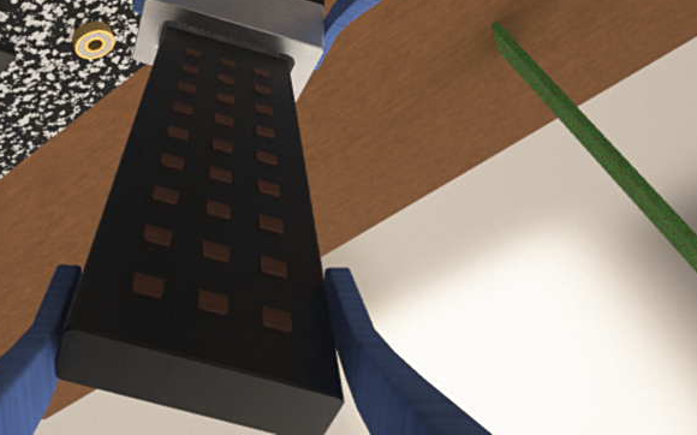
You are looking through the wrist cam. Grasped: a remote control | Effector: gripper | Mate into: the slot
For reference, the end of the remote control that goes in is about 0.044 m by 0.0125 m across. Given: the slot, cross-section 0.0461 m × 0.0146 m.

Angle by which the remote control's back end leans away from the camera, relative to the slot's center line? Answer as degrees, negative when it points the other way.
-19
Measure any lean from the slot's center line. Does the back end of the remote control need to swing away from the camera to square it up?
Yes
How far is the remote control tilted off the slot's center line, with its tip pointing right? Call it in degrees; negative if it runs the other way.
-3
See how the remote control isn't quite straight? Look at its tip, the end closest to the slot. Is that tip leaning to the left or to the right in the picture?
Left
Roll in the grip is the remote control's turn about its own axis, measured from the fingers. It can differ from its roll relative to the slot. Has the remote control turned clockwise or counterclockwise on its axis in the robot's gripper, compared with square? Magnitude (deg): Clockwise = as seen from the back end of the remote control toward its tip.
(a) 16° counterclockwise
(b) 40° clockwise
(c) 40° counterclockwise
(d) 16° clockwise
d
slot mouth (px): (223, 54)
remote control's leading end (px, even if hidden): (223, 58)
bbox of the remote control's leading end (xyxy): [158, 25, 288, 90]
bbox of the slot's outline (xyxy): [155, 20, 294, 87]
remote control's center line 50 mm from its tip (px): (217, 135)
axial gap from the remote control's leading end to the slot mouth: 0.21 cm
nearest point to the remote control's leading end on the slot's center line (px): (223, 59)
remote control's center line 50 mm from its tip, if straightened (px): (199, 176)
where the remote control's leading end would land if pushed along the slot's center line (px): (223, 54)
